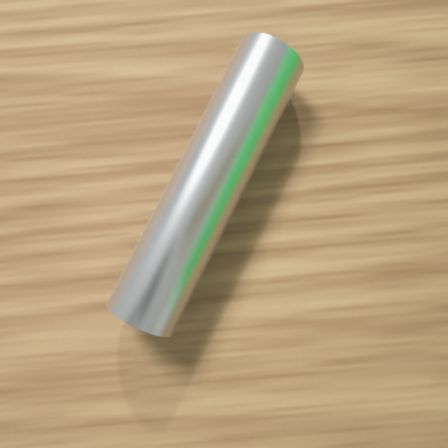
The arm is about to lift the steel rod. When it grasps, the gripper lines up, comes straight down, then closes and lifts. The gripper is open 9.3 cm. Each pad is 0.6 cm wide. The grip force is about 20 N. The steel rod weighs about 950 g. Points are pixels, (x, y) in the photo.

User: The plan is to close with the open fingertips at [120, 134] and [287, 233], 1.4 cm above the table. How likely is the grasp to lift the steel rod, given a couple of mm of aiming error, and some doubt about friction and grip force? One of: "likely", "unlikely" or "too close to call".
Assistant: likely
